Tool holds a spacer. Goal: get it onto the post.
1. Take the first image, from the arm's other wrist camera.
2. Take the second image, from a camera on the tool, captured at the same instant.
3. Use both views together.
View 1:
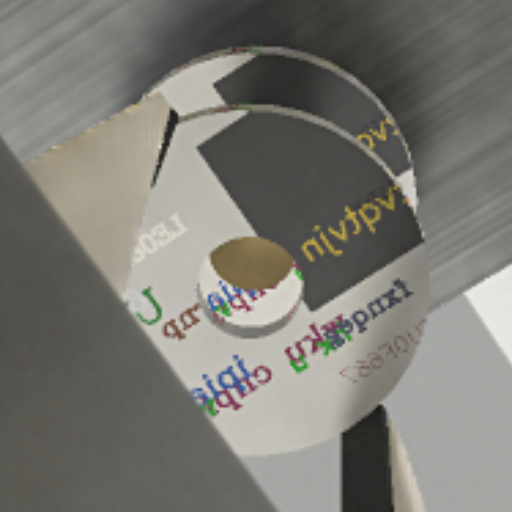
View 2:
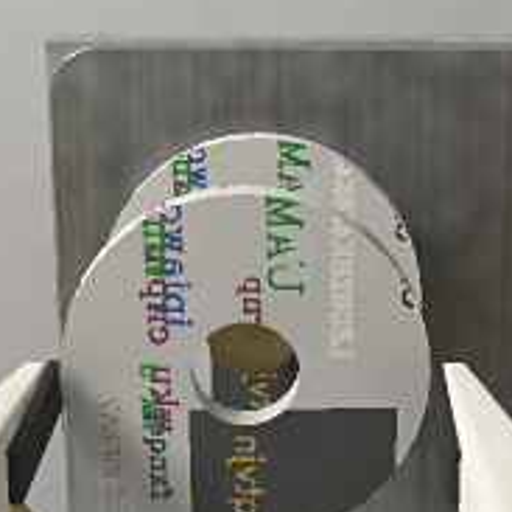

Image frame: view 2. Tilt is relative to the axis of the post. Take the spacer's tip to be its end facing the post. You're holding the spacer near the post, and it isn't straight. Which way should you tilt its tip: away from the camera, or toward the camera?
away
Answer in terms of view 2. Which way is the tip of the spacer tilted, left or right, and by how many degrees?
Left, 3 degrees
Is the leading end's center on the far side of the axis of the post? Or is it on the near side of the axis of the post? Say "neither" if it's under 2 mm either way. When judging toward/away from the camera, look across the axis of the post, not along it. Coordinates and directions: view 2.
neither
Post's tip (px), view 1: (252, 249)
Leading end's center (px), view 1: (250, 277)
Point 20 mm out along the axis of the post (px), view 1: (242, 313)
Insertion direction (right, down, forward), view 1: [0.01, -0.33, 0.94]
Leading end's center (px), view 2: (246, 361)
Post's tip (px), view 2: (251, 332)
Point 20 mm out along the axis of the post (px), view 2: (239, 384)
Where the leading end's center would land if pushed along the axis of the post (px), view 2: (251, 336)
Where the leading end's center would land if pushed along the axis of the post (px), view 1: (255, 247)
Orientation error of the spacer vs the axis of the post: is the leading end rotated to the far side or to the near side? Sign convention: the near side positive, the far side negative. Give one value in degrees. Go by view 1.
-4
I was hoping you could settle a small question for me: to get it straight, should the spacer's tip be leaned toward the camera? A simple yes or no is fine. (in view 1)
Yes
